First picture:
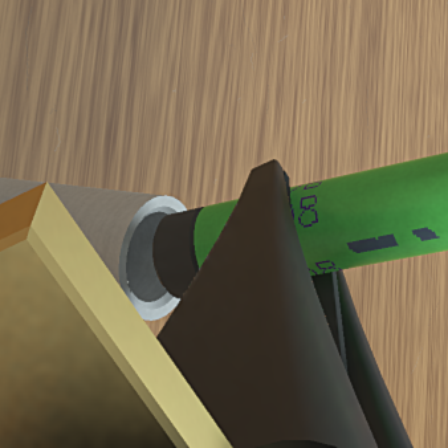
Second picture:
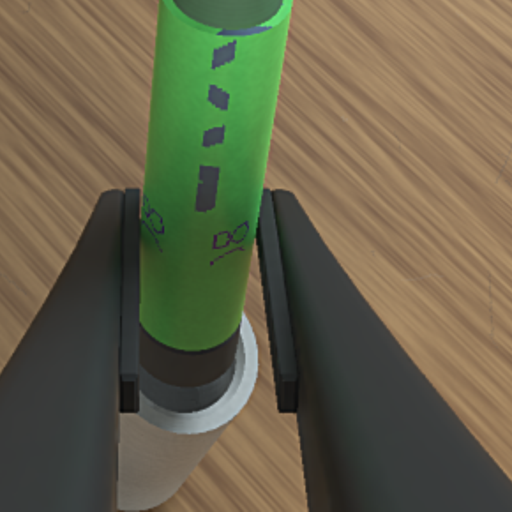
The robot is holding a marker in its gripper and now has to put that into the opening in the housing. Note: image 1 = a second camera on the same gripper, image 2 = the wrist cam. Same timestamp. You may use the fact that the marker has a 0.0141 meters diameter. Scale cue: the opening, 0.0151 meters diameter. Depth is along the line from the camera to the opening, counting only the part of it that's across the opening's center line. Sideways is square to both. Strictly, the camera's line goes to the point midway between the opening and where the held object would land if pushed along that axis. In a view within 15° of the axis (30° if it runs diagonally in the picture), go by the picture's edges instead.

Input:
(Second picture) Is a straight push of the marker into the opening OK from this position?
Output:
No. Swing the marker's rear end 14° to the right and 10° nearer to the camera, pivoting on its leading end. Then guide it straight in.
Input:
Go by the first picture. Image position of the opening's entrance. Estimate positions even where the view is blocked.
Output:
[159, 257]
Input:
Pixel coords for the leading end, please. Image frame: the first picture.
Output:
[171, 256]
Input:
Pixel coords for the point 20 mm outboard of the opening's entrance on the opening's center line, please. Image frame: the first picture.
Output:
[254, 272]
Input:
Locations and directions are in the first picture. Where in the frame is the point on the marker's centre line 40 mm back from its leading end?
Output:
[388, 213]
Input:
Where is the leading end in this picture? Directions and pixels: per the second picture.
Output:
[183, 343]
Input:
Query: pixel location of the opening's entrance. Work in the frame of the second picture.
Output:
[183, 351]
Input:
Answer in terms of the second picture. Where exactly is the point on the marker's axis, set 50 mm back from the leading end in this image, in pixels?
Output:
[216, 69]
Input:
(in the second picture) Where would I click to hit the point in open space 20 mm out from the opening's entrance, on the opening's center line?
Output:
[215, 297]
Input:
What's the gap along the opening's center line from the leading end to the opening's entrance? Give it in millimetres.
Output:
3.0 mm
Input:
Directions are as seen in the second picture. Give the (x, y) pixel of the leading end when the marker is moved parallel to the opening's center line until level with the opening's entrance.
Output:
[179, 350]
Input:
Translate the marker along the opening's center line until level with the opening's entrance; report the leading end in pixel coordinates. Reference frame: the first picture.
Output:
[158, 254]
